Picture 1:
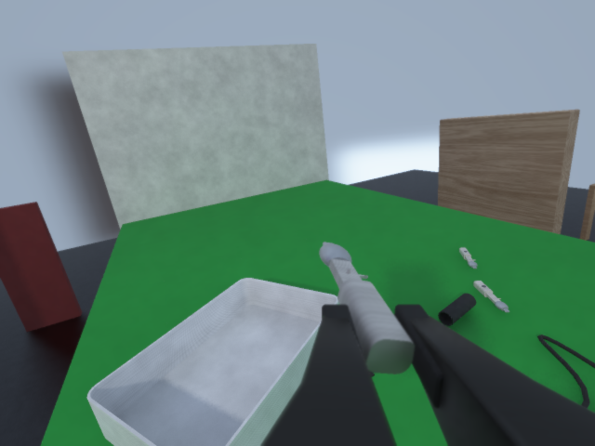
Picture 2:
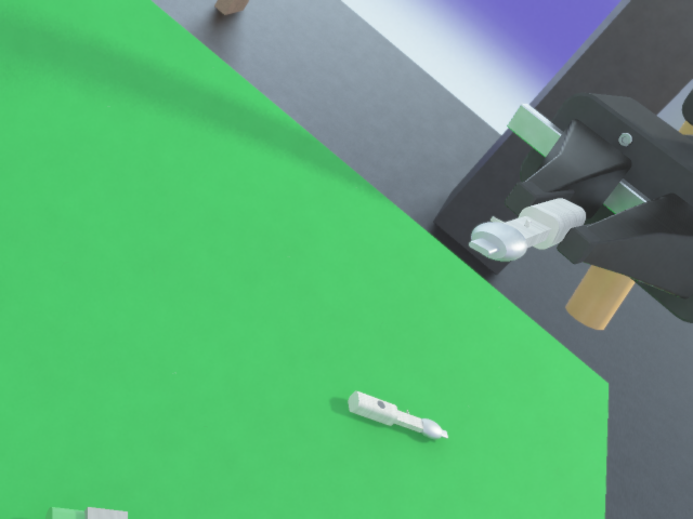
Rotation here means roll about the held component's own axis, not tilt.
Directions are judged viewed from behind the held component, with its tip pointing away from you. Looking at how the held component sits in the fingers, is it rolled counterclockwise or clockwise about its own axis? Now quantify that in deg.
Clockwise, 11.7°
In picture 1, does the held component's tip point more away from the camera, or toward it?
Away
